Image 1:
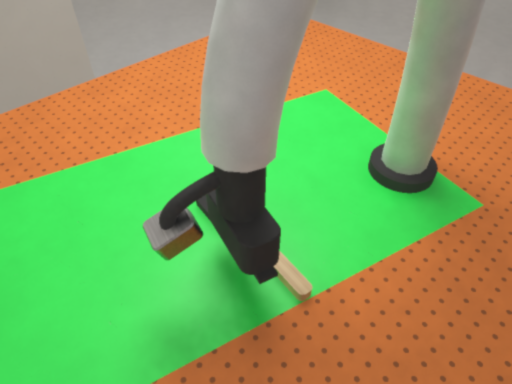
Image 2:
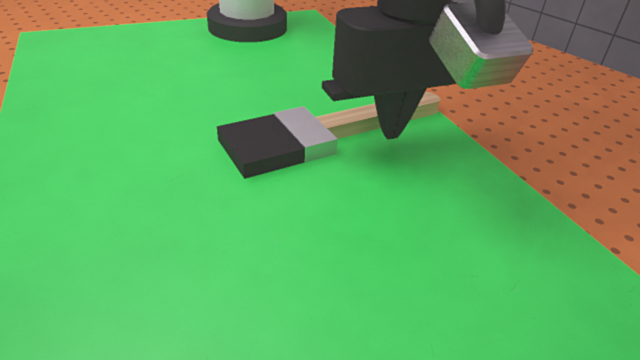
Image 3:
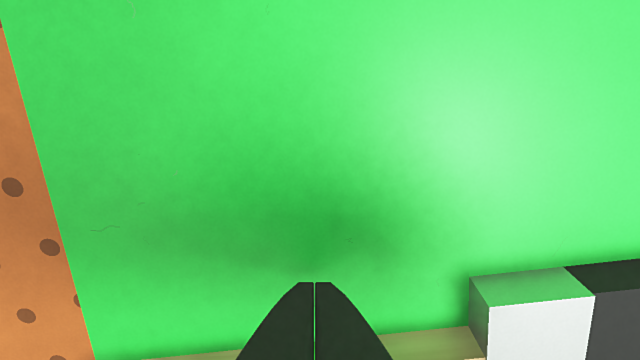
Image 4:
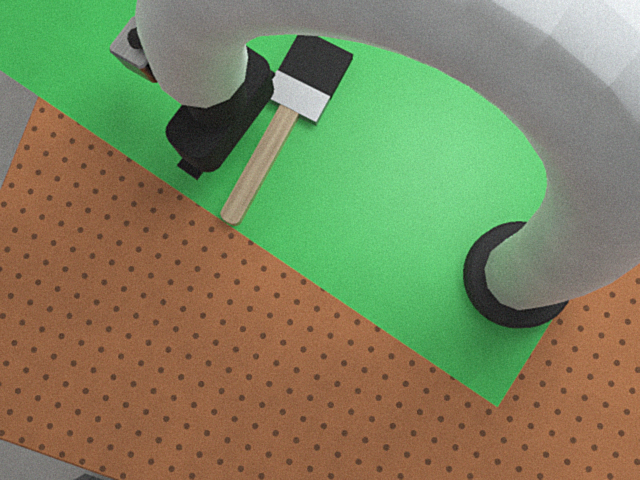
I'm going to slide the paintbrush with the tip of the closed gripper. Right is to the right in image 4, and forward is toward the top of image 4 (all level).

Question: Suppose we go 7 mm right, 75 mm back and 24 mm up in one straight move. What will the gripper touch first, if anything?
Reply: Nothing
